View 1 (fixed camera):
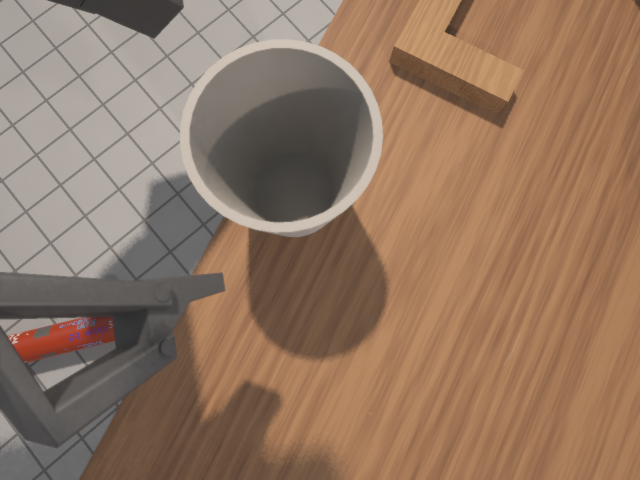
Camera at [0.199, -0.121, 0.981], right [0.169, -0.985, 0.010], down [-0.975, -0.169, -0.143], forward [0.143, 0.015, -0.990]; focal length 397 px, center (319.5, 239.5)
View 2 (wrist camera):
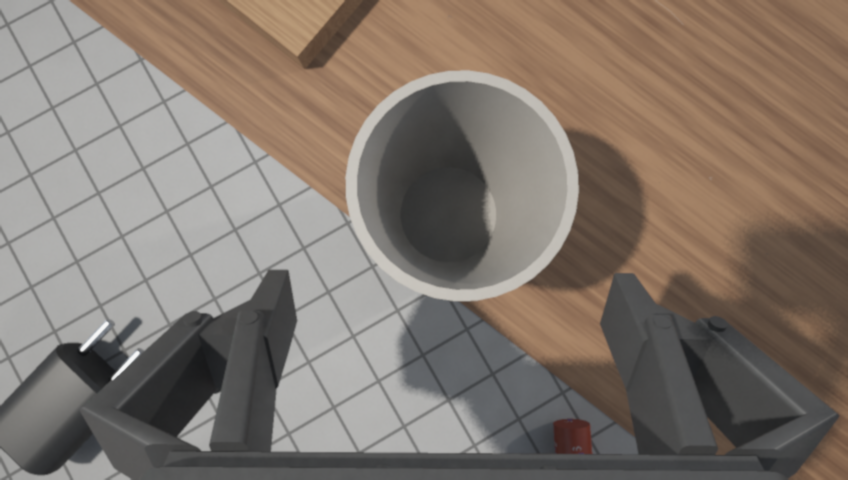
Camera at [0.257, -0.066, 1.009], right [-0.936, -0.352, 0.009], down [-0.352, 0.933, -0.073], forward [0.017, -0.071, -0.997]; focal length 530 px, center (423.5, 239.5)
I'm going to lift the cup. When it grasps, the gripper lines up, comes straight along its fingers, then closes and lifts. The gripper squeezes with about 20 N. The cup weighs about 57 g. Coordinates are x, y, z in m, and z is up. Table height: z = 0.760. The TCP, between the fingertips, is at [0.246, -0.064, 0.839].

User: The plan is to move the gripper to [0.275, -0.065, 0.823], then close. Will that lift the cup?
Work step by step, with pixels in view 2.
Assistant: Open fingertips: [225, 263] and [511, 266]
Their height above the table: 0.063 m
Way in: a finger hits the cup at [523, 280].
Answer: No

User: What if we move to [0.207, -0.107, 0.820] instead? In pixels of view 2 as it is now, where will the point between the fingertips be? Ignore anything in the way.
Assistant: [591, 222]

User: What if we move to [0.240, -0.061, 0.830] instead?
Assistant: [462, 311]

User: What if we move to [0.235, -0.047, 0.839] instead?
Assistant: [462, 359]

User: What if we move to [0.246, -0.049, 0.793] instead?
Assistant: [430, 329]
